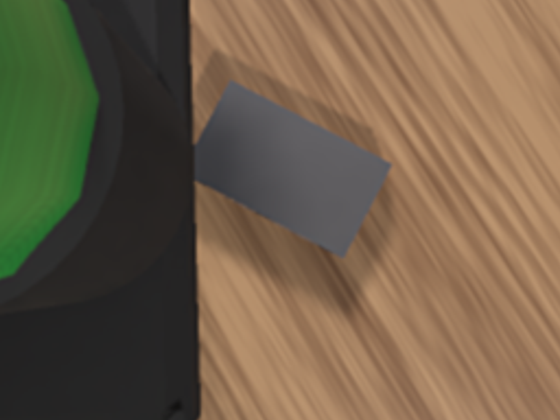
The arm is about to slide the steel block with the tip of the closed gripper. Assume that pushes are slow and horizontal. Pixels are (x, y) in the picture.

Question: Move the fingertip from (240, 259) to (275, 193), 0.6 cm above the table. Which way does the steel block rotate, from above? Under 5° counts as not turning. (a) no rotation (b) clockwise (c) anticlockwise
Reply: a
